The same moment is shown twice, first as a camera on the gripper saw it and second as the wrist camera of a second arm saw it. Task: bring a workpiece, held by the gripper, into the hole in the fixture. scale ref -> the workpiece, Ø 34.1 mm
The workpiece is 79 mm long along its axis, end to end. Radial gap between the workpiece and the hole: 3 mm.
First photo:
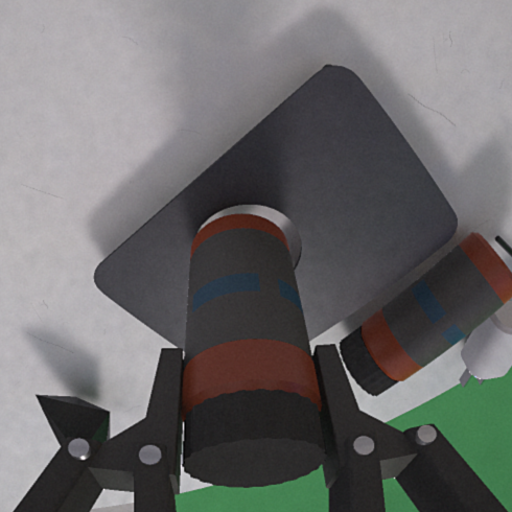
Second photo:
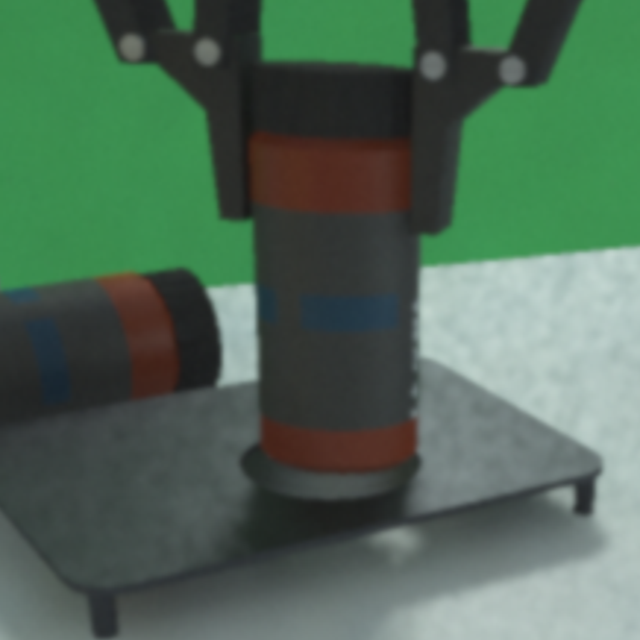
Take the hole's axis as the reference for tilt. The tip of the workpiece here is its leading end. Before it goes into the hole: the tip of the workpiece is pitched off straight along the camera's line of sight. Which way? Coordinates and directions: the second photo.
Toward the lens

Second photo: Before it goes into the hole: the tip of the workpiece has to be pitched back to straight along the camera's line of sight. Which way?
Away from the lens

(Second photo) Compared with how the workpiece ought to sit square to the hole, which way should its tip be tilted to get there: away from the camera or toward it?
Away from the camera

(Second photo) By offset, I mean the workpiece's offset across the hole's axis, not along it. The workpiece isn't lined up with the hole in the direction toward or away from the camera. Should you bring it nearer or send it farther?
Farther

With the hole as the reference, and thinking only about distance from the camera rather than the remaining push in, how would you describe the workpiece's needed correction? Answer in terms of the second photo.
Further from the camera

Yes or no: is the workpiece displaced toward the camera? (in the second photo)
Yes

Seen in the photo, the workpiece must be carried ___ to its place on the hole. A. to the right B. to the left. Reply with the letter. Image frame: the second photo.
B

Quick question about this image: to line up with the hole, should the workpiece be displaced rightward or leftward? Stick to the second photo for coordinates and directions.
It should be displaced leftward.
